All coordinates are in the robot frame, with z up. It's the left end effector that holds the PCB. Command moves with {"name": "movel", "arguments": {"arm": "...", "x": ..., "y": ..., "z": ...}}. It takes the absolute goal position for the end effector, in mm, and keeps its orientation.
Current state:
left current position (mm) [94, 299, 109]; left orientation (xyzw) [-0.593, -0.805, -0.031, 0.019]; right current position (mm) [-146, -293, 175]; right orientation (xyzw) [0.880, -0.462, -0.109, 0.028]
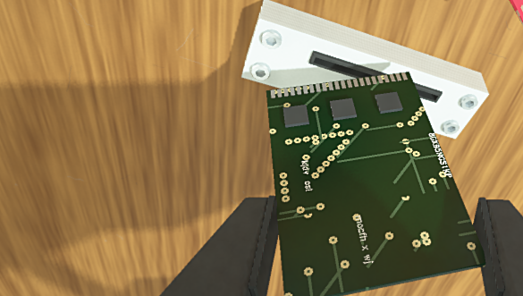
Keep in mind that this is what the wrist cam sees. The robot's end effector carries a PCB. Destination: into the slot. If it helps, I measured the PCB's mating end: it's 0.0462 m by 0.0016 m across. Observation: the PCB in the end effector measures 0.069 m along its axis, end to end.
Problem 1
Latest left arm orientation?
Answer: [-0.593, -0.805, -0.031, 0.019]
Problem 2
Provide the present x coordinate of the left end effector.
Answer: 94 mm
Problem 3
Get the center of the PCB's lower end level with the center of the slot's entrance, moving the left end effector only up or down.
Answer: {"name": "movel", "arguments": {"arm": "left", "x": 94, "y": 299, "z": 98}}
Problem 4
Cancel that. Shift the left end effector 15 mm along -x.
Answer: {"name": "movel", "arguments": {"arm": "left", "x": 79, "y": 299, "z": 109}}
